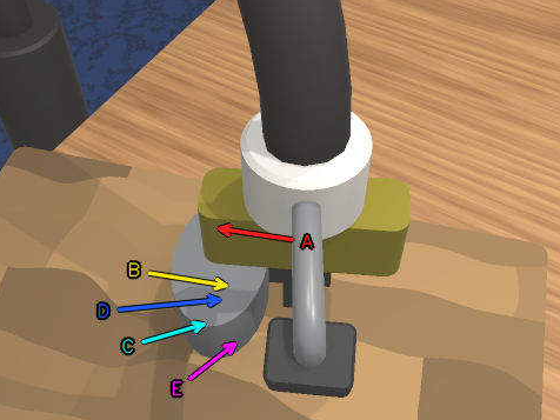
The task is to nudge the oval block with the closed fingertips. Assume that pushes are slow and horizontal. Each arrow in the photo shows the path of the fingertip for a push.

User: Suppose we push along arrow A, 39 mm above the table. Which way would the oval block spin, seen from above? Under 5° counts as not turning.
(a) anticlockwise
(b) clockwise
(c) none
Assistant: a
